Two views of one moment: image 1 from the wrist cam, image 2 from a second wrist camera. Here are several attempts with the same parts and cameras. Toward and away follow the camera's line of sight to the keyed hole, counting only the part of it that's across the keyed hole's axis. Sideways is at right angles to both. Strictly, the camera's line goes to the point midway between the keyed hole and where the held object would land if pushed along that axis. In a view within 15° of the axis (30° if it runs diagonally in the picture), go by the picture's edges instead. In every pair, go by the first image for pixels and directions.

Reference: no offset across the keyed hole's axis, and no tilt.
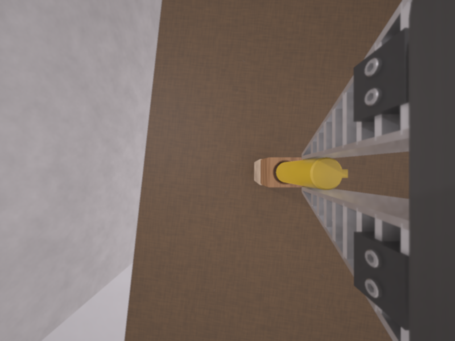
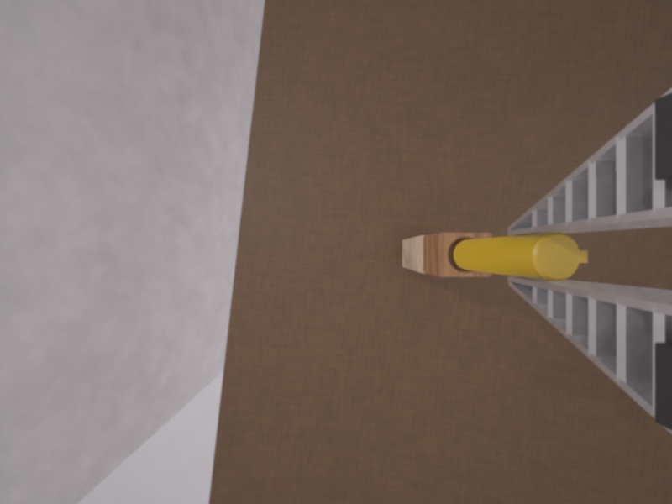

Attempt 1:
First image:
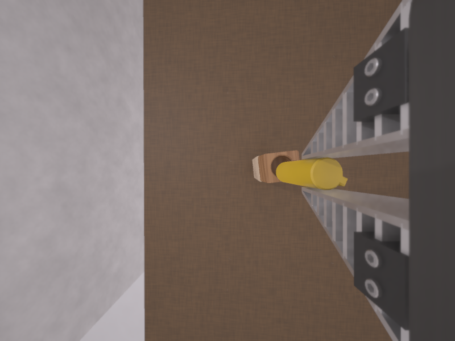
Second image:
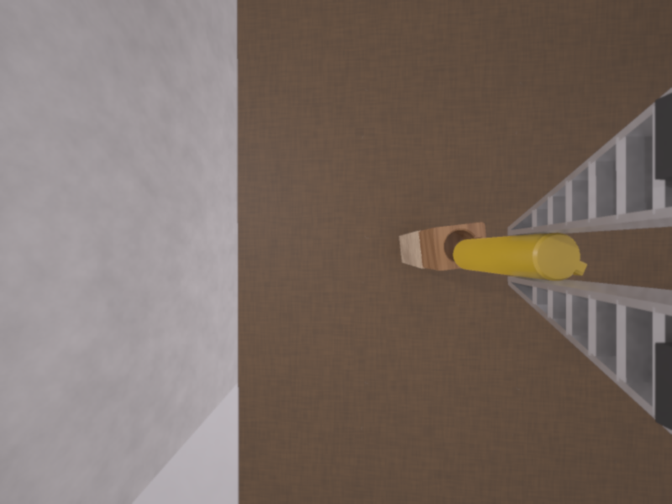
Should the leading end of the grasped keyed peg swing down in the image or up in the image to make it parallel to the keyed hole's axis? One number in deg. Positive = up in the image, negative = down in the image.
0

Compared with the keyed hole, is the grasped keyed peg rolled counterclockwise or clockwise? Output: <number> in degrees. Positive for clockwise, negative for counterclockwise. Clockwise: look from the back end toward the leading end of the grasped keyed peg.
+31

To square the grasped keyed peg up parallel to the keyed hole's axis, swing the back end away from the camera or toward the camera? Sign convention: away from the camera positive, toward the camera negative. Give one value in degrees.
0

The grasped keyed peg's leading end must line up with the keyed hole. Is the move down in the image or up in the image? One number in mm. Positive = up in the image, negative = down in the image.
+5
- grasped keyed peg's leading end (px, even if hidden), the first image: (285, 172)
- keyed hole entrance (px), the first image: (282, 166)
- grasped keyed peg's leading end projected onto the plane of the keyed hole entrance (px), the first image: (283, 172)

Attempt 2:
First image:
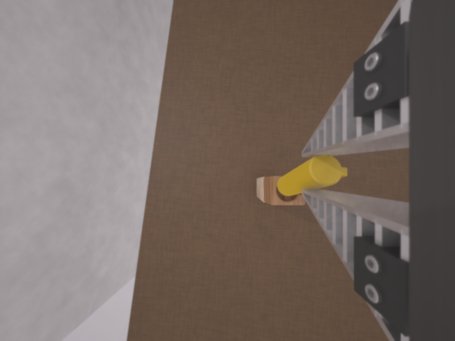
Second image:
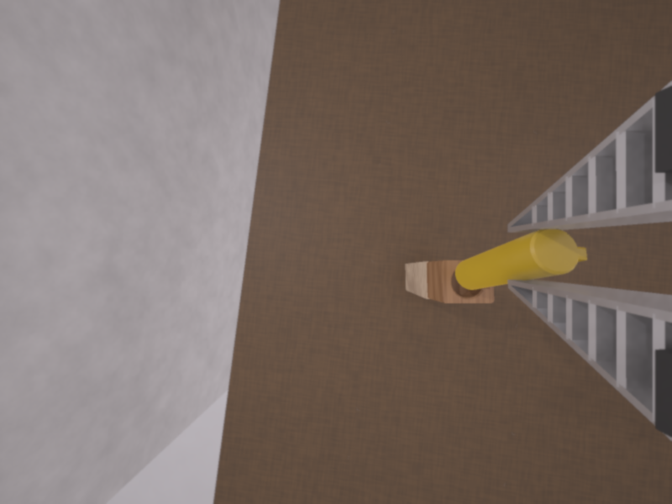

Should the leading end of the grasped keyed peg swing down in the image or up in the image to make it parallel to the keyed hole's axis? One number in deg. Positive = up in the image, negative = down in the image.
+9

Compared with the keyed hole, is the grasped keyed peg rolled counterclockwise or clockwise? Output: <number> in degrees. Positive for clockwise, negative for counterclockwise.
+7

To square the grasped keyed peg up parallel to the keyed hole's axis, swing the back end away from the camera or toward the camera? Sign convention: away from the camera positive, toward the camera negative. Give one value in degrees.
+1

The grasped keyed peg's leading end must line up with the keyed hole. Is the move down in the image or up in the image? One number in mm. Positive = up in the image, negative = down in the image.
-4
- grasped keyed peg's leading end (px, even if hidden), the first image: (287, 185)
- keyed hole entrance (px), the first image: (287, 190)
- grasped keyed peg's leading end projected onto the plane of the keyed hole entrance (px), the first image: (283, 185)

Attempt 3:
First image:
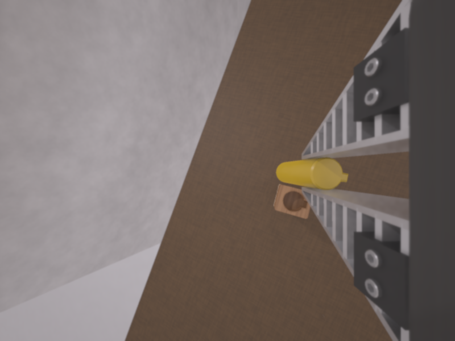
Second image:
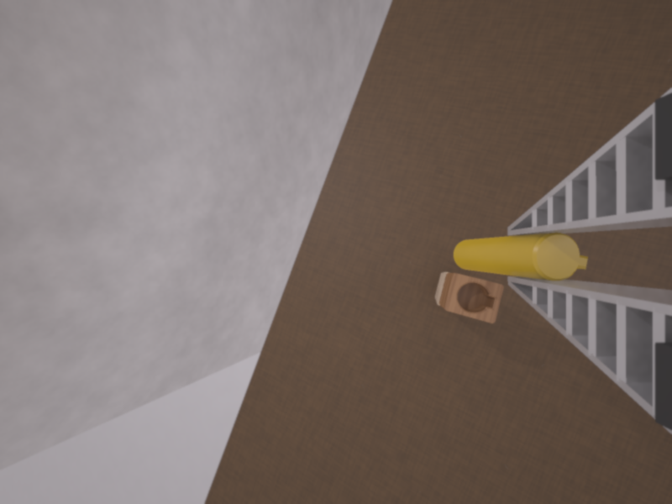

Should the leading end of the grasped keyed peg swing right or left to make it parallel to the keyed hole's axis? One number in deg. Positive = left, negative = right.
-15

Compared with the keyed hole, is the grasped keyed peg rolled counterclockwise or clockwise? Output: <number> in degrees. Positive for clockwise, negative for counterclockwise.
-3

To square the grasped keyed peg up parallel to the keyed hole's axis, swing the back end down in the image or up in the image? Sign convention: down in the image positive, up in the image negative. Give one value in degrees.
-4

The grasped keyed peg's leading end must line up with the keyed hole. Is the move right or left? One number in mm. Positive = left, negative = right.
-10
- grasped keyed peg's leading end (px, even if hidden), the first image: (285, 172)
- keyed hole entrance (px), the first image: (293, 201)
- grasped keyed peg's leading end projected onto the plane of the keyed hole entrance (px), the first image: (283, 173)

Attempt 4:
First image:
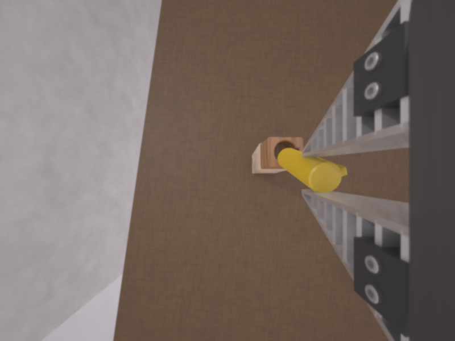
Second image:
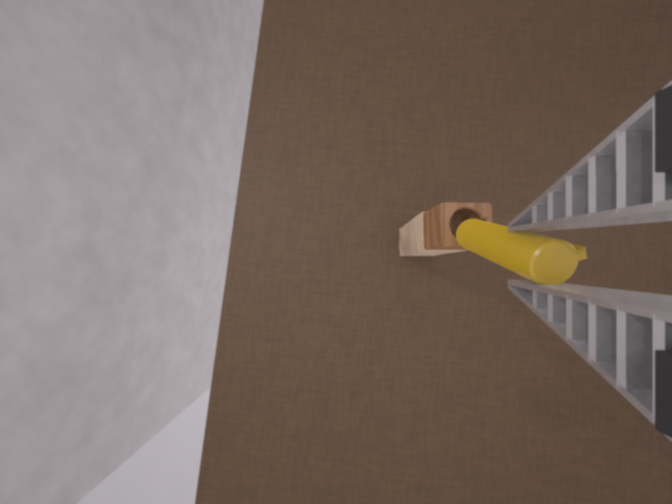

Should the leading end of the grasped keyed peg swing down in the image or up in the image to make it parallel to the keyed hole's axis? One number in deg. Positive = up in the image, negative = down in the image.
-15

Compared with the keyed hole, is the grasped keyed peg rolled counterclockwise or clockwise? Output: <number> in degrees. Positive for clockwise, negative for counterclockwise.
-21

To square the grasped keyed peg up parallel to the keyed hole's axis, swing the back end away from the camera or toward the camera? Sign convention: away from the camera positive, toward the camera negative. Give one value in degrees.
+10

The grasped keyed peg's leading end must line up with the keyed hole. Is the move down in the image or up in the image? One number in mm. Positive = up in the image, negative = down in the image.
+6
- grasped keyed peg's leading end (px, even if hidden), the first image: (287, 158)
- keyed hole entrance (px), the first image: (285, 151)
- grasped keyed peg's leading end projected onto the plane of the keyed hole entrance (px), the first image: (286, 158)
